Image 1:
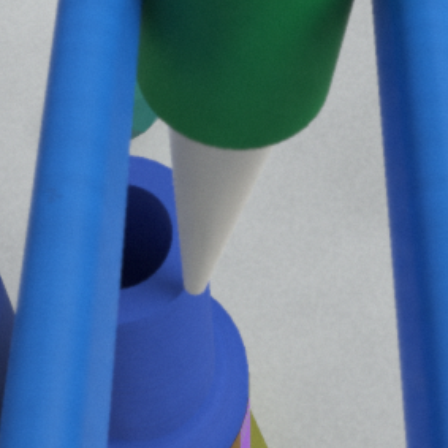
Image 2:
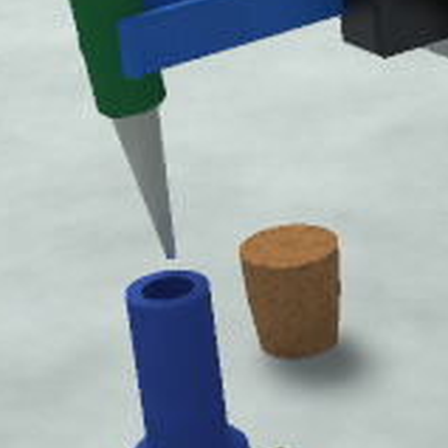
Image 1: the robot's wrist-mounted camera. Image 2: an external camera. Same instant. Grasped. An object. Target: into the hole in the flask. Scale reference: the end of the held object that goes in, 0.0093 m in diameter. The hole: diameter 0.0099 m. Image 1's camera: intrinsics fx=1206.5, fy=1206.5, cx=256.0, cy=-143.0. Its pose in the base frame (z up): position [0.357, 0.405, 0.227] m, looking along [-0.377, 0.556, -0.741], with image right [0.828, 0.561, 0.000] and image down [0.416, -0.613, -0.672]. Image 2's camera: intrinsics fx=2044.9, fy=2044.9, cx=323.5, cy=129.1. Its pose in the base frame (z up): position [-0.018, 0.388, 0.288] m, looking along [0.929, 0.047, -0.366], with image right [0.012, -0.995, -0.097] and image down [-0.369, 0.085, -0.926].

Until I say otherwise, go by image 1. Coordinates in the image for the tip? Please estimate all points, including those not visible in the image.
(195, 284)
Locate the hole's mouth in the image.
(116, 235)
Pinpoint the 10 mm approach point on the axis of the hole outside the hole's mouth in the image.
(106, 181)
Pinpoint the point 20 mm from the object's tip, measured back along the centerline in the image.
(217, 155)
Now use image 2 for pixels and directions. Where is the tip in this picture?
(171, 257)
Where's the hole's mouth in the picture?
(167, 288)
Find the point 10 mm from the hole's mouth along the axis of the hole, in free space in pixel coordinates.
(160, 239)
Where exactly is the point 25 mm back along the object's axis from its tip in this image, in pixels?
(140, 133)
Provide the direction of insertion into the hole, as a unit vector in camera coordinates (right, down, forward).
[0.10, 0.93, 0.37]
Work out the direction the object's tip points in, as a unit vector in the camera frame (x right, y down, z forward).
[0.21, 0.93, 0.30]
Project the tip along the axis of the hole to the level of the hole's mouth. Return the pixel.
(173, 267)
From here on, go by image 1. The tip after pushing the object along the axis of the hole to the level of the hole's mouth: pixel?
(195, 294)
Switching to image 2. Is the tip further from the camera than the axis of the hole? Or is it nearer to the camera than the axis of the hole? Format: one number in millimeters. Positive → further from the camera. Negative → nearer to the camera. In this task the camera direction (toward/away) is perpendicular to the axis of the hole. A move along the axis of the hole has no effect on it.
8.7
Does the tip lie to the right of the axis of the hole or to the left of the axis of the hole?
right
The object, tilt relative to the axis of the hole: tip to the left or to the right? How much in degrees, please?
6 degrees right
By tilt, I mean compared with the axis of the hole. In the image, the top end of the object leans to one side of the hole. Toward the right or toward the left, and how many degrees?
Toward the left, 6°
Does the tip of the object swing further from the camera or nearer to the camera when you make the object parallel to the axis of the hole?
further
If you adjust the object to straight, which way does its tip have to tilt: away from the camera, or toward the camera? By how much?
Away from the camera, 5 degrees
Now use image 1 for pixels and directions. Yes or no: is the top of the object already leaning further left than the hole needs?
no
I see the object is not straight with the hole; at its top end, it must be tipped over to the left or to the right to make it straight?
It must be tipped to the left.
